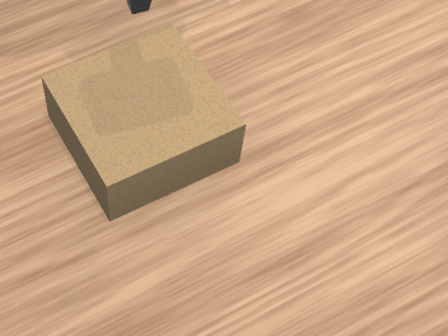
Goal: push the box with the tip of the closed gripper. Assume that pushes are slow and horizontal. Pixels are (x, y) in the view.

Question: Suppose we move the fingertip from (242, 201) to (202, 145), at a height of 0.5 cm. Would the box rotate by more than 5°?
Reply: Yes.
